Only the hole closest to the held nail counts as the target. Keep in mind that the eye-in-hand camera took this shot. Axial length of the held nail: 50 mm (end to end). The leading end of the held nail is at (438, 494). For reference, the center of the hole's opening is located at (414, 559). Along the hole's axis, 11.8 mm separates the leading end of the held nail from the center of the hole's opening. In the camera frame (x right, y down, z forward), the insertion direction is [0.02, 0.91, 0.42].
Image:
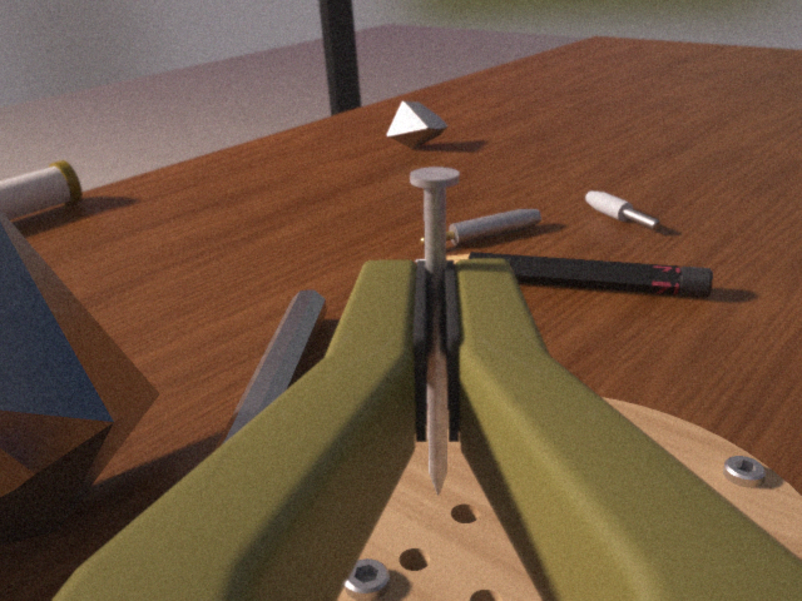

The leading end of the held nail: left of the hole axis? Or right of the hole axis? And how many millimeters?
3.7 mm right
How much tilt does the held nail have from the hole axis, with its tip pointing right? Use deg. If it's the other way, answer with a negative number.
0.6
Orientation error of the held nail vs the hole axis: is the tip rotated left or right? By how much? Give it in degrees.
0.6 degrees right
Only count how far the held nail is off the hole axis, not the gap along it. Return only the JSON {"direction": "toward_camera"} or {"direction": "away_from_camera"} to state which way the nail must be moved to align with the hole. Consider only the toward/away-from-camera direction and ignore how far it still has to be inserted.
{"direction": "toward_camera"}
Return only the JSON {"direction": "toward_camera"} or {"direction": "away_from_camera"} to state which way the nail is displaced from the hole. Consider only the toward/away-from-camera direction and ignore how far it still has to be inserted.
{"direction": "away_from_camera"}
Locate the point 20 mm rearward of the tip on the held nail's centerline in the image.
(437, 380)
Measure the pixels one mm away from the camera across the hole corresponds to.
4.7
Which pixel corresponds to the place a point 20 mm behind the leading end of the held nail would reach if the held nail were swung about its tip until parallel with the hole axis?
(438, 380)
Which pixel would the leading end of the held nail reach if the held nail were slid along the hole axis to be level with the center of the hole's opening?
(438, 554)
